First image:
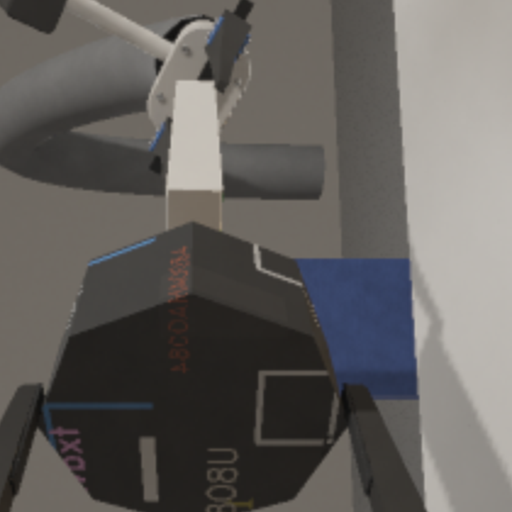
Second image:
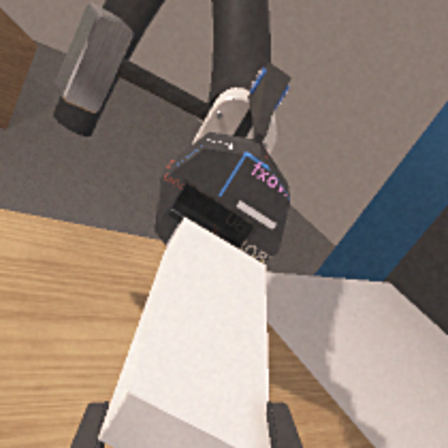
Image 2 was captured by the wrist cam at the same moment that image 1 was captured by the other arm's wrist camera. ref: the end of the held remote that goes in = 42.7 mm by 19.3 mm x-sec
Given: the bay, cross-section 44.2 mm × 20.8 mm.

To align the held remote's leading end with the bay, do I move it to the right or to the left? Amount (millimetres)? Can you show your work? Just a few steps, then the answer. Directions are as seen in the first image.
Tip at [193, 245], bay at [211, 332]
Gap along the axis ≈ 59.9 mm
Pushed straight in, it lands at [191, 342]
Its miss has a component of 19.7 px to the left
Scale that way ≈ 3.47 px/mm
Offset = 19.7 / 3.47 = 5.7 mm
=> 5.7 mm right
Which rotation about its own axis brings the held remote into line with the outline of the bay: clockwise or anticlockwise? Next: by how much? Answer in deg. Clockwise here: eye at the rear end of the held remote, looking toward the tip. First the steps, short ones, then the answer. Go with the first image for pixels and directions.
Across its tip, its midline runs from [168, 244] to [219, 245]
Matched to the bay, that would run from [168, 245] to [219, 245]
So it's rolled about 1° anticlockwise
=> 1 degree clockwise
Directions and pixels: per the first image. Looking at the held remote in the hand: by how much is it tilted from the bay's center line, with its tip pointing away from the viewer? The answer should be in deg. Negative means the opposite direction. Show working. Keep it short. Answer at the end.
Tip at [193, 245]
50 mm back along its center line: [194, 189]
If it were straight, that would be at [195, 189]
The difference has a component of 0.6 px away from the viewer
At about 2.25 px/mm, that's 0.6 / 2.25 = 0.3 mm
Its rear end leans asin(0.3 / 50) = 0° that way
=> 0
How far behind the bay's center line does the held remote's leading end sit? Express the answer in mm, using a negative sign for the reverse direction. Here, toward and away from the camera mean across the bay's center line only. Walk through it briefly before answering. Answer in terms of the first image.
The first image: tip at [193, 245], bay at [211, 332]
The second image: tip at [214, 258], bay at [210, 221]
Let g be the gap along the axis, d the offset away from the first image's camera, and s the offset to the right in the first image
s ≈ -5.7 mm
In the first image it looks 31.4 mm out along the axis: 0.57 g - 0.82 d - 0.02 s = 31.4
In the second image it looks 5.5 mm across the axis (right is positive): 0.95 d - 0.32 s = 5.5
Solving: g = 60.5 mm, d = 3.9 mm
=> 3.9
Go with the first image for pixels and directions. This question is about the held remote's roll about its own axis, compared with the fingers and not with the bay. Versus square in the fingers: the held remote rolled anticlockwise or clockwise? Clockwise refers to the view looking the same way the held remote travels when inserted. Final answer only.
Clockwise
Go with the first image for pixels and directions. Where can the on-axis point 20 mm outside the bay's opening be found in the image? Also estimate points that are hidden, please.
[210, 294]
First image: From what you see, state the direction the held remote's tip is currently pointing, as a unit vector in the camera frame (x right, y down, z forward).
[0.01, 0.60, -0.80]
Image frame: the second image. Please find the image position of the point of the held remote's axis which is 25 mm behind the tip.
[211, 280]
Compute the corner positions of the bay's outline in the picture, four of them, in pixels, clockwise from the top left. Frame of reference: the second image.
[185, 183], [254, 227], [234, 257], [167, 216]
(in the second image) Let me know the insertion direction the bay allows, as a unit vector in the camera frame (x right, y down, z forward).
[0.09, -0.54, 0.83]
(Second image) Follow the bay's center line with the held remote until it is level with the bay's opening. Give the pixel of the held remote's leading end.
[222, 216]
